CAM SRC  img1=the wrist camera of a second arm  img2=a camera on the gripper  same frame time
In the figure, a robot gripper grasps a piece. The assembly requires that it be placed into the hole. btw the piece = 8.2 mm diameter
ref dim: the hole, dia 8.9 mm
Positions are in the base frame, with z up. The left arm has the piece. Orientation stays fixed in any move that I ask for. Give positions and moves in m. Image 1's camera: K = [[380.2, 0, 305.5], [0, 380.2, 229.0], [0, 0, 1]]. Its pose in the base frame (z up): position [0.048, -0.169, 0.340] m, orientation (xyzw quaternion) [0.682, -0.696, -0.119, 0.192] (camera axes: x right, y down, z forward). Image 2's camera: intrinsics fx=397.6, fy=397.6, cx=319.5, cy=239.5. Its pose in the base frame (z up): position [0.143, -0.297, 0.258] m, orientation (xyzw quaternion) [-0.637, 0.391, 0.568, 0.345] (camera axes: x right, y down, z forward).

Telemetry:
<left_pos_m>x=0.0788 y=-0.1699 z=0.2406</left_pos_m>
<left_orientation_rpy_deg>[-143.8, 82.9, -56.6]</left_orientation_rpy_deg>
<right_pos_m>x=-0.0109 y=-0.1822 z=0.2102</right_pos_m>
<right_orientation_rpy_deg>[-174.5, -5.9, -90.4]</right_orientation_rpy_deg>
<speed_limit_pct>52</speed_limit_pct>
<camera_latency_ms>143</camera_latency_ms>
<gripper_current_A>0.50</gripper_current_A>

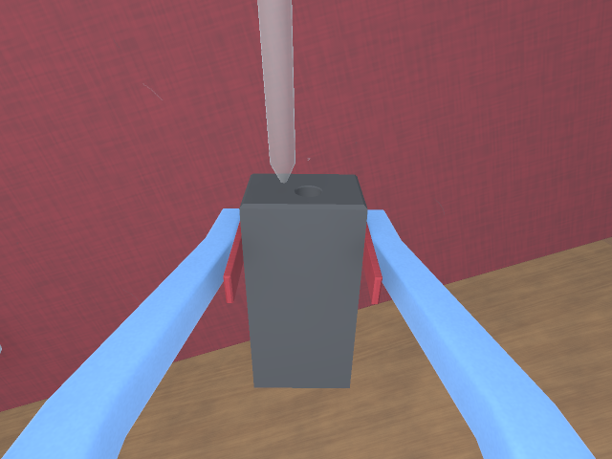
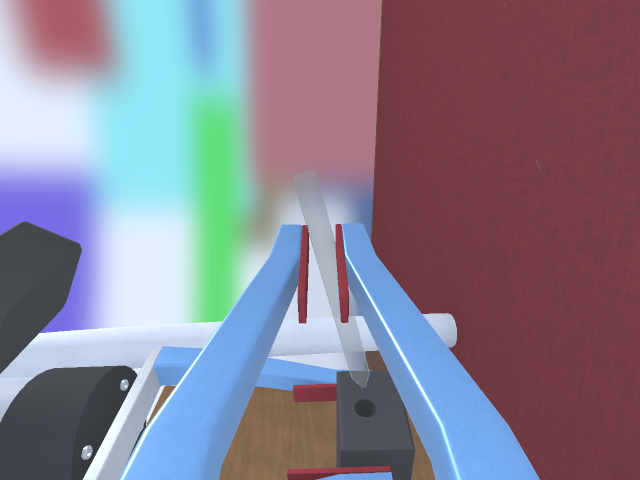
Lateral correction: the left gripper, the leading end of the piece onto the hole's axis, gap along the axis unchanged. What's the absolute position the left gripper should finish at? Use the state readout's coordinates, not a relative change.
x=0.0787 y=-0.1782 z=0.2414
